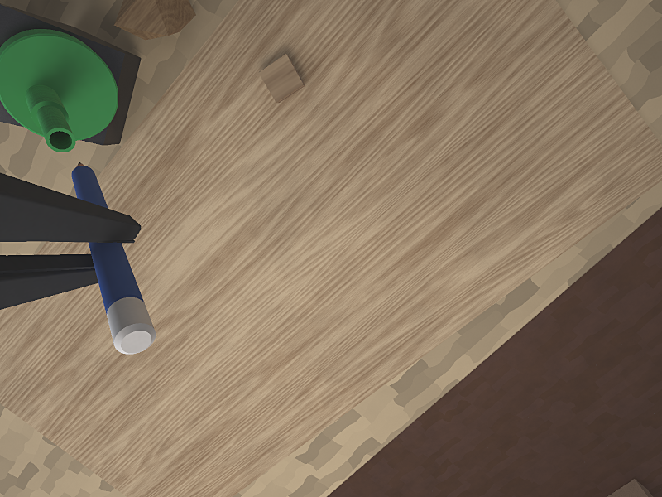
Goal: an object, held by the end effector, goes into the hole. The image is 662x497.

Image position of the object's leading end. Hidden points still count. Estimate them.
[79, 163]
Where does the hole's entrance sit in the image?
[60, 140]
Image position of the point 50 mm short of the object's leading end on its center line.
[96, 215]
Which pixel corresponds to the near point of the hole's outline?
[56, 131]
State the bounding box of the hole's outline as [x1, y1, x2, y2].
[49, 131, 72, 149]
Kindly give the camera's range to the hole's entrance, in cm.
20.5 cm
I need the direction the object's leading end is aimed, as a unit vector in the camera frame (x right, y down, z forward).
[-0.55, -0.46, 0.70]
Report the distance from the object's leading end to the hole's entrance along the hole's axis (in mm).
22.9 mm
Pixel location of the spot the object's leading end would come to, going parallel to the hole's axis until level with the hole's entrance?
[70, 143]
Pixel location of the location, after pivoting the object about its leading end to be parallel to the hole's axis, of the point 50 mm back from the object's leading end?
[108, 223]
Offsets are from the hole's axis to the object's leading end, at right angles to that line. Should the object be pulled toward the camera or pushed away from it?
pulled
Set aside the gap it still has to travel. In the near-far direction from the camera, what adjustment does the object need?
Move it nearer the camera.
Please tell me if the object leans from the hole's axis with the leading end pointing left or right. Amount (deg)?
right, 2°
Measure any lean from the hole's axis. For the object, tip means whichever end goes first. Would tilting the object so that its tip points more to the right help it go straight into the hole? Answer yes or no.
no
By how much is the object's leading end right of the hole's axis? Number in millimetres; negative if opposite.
2.7
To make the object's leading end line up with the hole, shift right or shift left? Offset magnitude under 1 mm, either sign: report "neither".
left
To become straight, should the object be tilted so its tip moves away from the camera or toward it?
It should be tilted so its tip moves toward the camera.
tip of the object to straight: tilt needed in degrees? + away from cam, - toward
-4°
